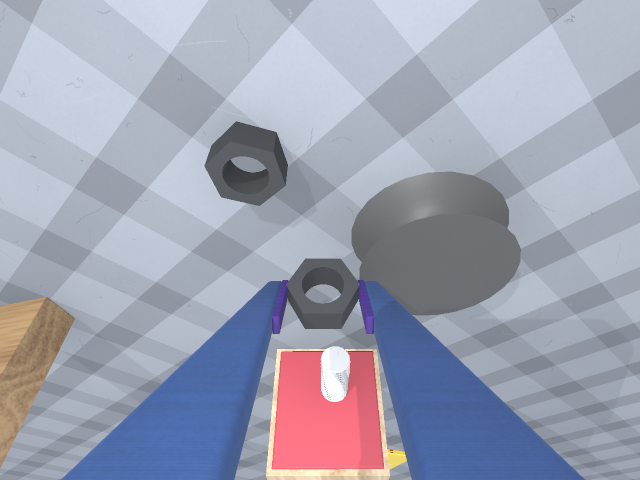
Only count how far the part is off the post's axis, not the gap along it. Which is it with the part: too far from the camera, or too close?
Too close to the camera, 2.1 mm.
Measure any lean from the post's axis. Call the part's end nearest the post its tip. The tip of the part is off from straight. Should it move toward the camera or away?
toward
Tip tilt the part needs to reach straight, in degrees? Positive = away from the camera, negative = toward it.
-6°
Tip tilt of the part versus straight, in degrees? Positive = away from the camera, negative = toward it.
+6°
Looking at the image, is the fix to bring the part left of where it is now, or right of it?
The fix is to bring it right.
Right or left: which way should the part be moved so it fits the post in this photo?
right
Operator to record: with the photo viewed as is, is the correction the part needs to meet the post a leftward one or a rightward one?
Rightward
